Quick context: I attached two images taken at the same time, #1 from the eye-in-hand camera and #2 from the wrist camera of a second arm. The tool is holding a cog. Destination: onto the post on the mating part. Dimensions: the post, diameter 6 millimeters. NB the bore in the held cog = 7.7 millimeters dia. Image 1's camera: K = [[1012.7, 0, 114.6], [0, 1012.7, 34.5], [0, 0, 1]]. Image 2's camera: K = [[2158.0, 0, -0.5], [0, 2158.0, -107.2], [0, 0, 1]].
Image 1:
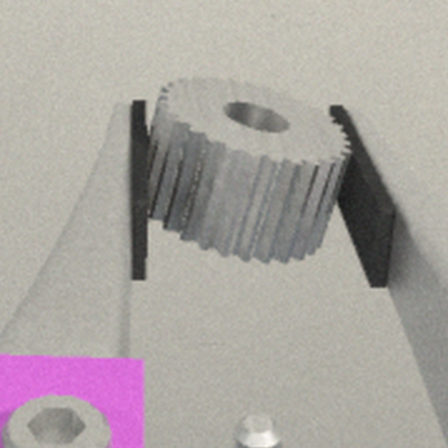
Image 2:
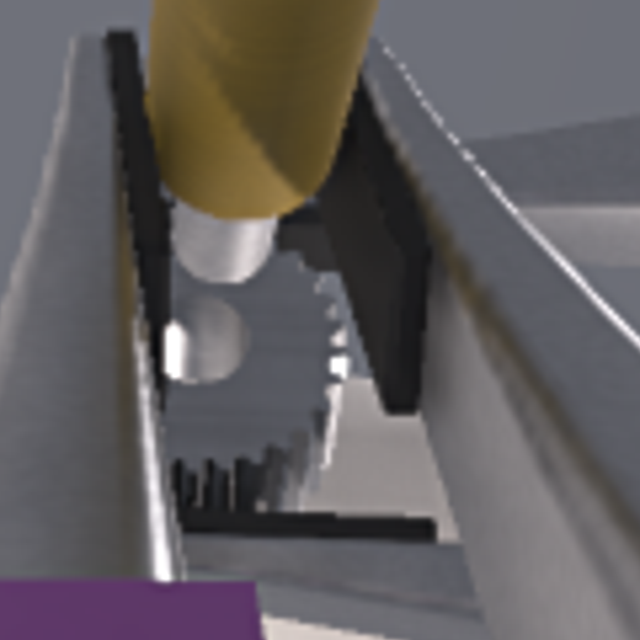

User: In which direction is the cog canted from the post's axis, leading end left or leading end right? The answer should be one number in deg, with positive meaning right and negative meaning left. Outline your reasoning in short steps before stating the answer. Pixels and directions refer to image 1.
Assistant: Leading end at (228, 209)
10 mm back along its center line: (251, 132)
If it were straight, that would be at (225, 130)
The difference has a component of 26.1 px right
At about 8.93 px/mm, that's 26.1 / 8.93 = 2.9 mm
Its rear end leans asin(2.9 / 10) = 17° that way, so its leading end points left
Final answer: -17
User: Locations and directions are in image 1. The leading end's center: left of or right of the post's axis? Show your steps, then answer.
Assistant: Leading end at (228, 209), post at (258, 423)
Gap along the axis ≈ 29.9 mm
Pushed straight on, it lands at (238, 424)
Its miss has a component of 19.8 px left
Scale that way ≈ 8.08 px/mm
Offset = 19.8 / 8.08 = 2.5 mm
Final answer: Left
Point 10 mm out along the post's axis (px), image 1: (255, 354)
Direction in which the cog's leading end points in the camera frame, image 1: [-0.22, 0.92, 0.31]
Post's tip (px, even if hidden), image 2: (219, 242)
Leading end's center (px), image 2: (197, 337)
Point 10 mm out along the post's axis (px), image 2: (211, 290)
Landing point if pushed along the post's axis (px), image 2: (219, 204)
